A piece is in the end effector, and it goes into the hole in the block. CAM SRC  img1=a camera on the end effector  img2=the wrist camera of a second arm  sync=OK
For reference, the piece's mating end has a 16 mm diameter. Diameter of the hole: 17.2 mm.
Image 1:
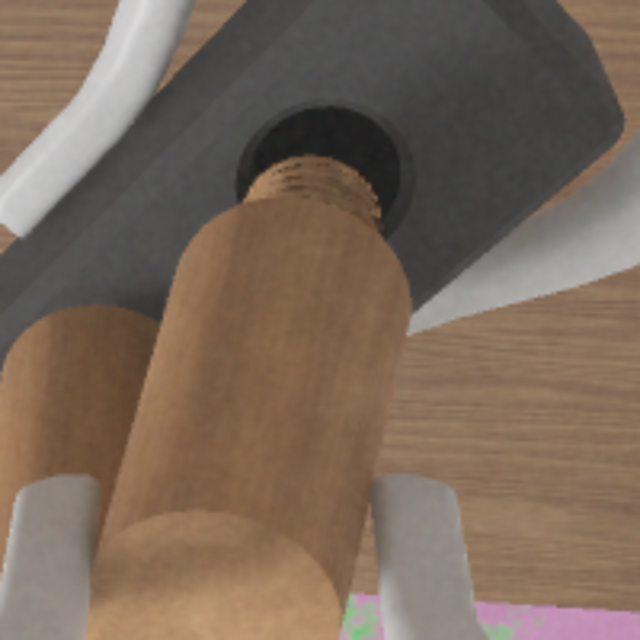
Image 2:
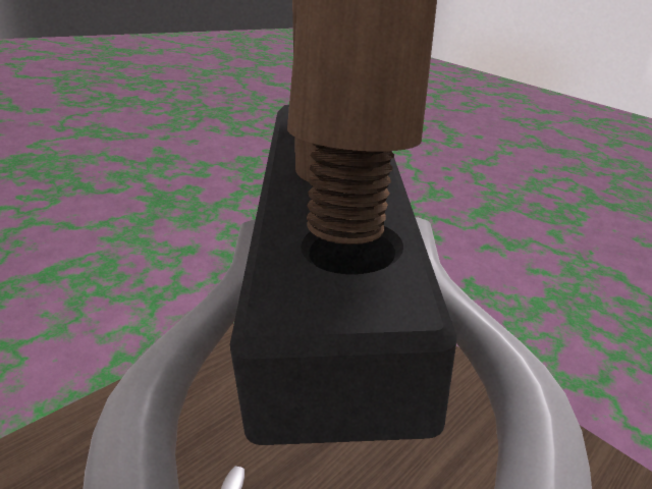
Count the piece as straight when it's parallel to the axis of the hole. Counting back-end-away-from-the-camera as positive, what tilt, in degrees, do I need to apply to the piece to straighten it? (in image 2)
-7 degrees

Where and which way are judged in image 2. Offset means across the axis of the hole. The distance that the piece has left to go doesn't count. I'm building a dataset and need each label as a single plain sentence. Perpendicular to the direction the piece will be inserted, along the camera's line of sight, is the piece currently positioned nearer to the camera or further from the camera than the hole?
It is positioned further from the camera.

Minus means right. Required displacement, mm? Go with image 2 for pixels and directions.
-1 mm

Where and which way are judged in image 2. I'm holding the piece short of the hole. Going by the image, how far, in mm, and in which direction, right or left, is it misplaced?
1 mm, left

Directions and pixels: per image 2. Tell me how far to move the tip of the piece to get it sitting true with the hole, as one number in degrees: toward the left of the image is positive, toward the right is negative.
-6°
